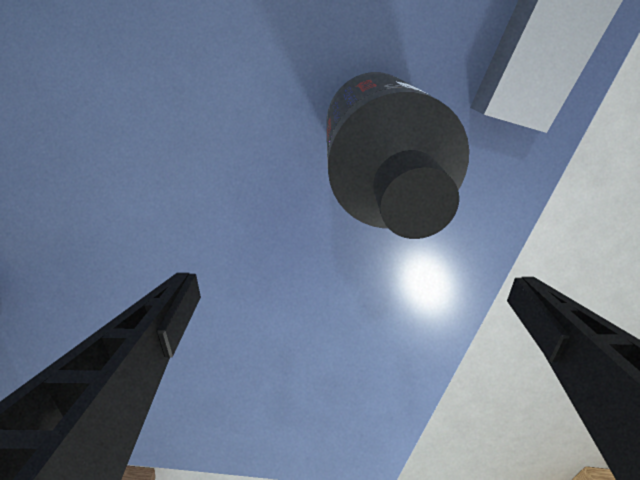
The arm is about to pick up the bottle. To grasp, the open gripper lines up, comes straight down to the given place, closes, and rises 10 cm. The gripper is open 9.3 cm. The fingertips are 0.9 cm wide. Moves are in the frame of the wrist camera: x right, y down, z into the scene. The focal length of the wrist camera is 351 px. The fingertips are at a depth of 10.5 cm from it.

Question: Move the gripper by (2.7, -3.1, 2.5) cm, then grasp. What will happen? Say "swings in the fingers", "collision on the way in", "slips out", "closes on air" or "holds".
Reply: holds
